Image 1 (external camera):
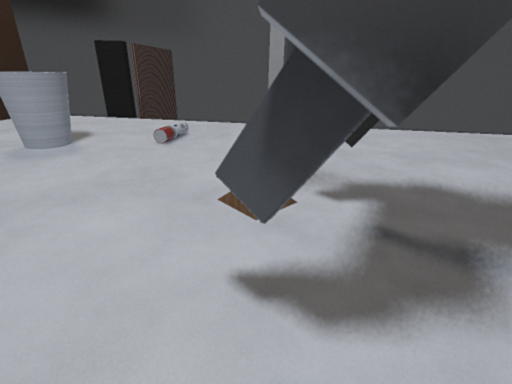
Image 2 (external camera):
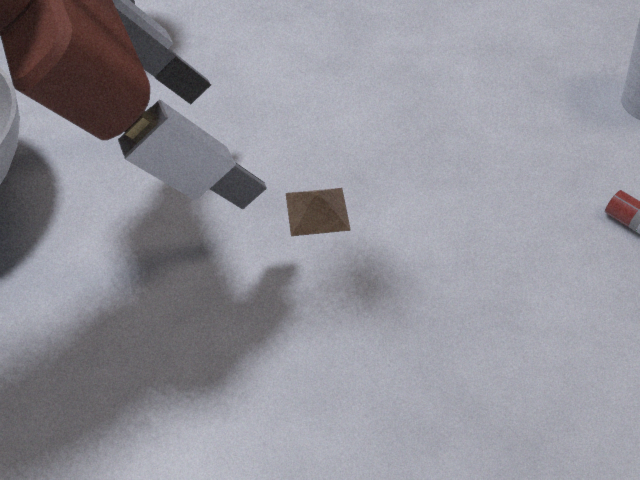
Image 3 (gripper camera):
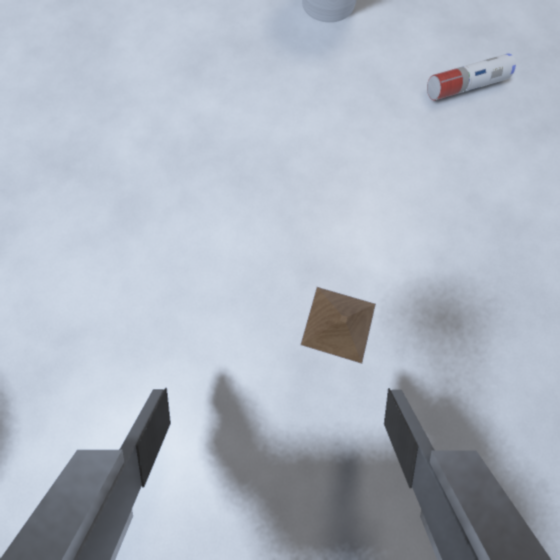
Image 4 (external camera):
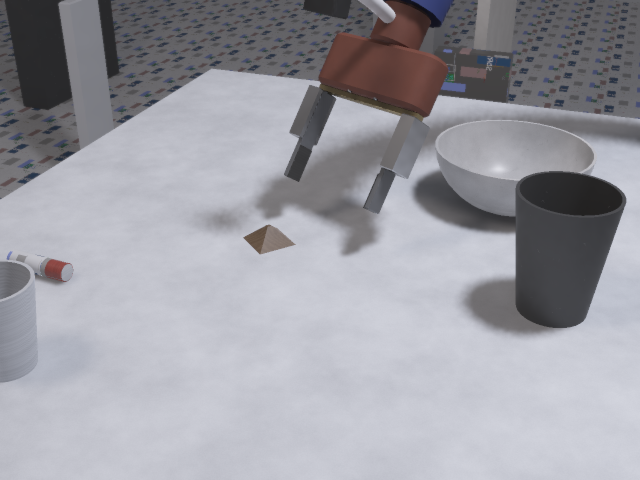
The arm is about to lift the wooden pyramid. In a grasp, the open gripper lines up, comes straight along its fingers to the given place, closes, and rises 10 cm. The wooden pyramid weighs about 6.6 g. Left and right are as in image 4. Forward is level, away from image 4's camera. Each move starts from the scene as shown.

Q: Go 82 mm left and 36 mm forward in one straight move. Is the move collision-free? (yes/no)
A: yes

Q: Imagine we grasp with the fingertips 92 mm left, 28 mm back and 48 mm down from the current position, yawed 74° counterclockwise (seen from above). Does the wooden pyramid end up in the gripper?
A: No

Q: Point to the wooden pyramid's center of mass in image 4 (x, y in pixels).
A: (268, 236)
